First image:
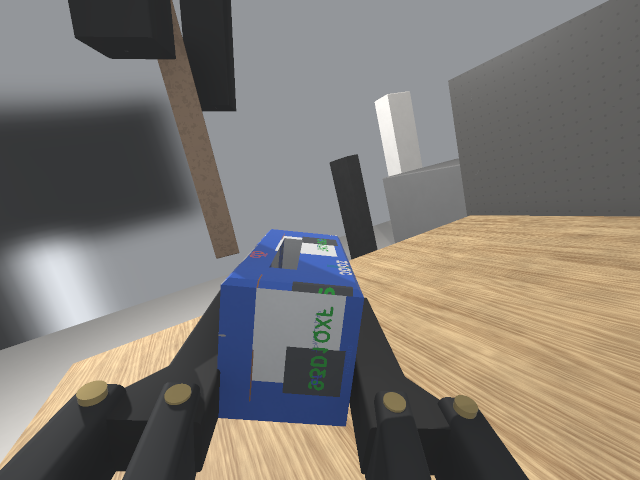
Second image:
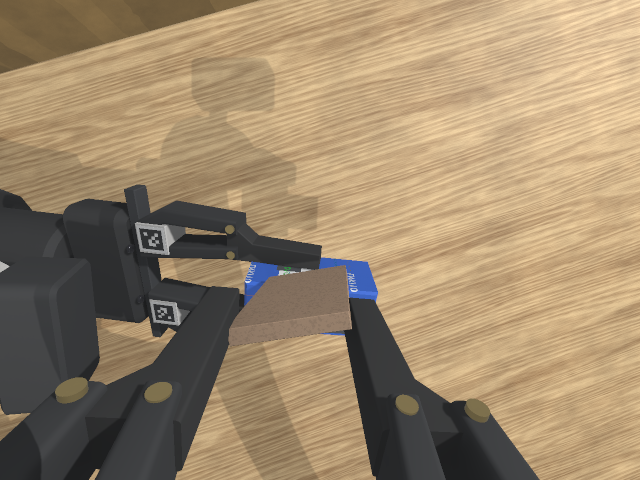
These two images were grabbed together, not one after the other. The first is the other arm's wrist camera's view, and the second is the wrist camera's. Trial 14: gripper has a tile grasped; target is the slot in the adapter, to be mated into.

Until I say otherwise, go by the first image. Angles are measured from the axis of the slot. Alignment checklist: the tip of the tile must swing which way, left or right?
left
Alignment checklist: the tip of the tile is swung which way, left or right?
right
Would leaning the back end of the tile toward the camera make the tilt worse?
Yes
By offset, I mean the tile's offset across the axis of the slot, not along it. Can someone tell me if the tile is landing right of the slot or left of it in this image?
It's landing left of it.
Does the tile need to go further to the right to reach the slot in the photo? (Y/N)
Y
